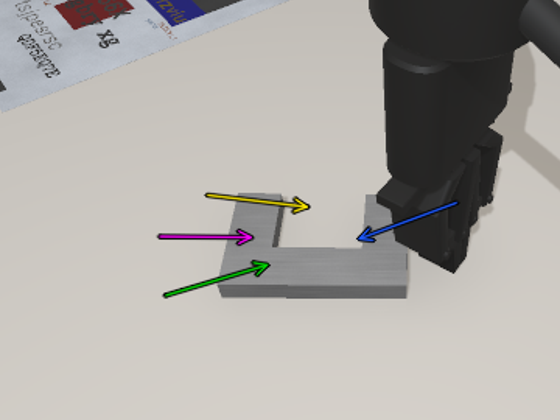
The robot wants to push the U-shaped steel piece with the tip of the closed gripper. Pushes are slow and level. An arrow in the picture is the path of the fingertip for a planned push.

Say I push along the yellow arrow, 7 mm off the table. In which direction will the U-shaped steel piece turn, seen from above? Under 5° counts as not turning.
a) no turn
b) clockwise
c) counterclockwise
b
